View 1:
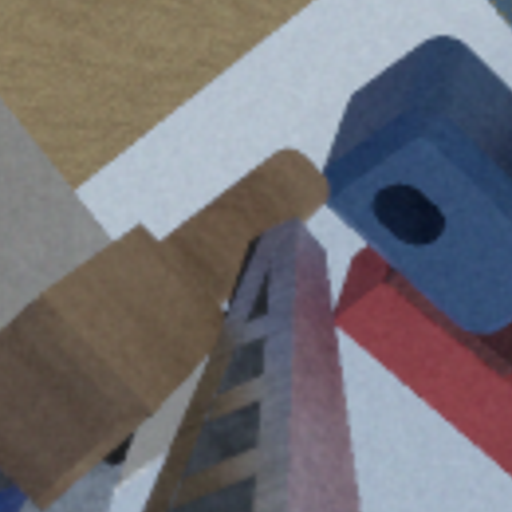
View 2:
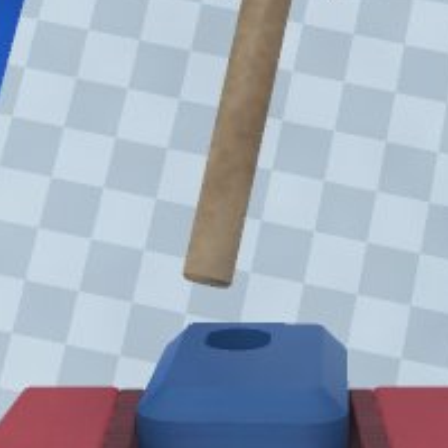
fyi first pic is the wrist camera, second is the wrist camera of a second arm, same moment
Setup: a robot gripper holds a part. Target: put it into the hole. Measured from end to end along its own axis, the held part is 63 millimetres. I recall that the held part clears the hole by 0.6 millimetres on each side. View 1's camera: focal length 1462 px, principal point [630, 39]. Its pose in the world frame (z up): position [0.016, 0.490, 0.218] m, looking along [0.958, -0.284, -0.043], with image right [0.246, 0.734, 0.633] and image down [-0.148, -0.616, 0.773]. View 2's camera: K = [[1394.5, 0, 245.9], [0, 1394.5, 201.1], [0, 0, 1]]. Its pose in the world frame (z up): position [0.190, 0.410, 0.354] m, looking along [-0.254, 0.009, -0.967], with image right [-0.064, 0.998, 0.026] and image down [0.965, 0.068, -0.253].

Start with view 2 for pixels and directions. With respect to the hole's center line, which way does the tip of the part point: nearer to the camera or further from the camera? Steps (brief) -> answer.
If it were straight, the part would be seen about 78° from end-on
It's seen about 94° from end-on
Its rear end leans 94 - 78 = 16° further from the camera, so its tip points nearer to the camera
So: nearer

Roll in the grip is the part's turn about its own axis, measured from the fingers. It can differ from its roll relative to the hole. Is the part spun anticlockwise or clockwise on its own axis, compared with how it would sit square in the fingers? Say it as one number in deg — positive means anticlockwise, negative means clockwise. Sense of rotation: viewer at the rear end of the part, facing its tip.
15

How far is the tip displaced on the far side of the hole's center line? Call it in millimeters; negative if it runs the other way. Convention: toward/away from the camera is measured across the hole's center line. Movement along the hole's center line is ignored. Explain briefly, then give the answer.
View 2: tip at [206, 283], hole at [238, 339]
View 1: tip at [297, 180], hole at [408, 215]
Let g be the gap along the axis, d the offset away from view 2's camera, and s the offset to the right in view 2
s ≈ -3.4 mm
In view 2 it looks 6.3 mm out along the axis: 0.97 g + 0.25 d = 6.3
In view 1 it looks -12.8 mm across the axis (right is positive): -0.87 d + 0.5 s = -12.8
Solving: g = 3.2 mm, d = 12.8 mm
So: 12.8

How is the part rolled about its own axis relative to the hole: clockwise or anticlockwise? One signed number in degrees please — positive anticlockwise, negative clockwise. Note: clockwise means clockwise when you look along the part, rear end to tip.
4

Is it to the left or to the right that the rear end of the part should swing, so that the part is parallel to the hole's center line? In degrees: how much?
left, 12°
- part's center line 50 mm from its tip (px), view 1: [112, 342]
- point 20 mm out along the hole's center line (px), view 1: [378, 329]
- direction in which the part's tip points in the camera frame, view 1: [0.06, -0.15, 0.99]
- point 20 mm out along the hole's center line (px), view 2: [238, 147]
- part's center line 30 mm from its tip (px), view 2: [260, 28]
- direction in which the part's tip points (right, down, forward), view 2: [-0.21, 0.97, -0.13]
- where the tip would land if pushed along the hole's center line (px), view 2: [206, 311]
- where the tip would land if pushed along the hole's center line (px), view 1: [304, 164]

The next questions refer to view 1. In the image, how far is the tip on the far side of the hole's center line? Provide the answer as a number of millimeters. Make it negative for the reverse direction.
-2.6
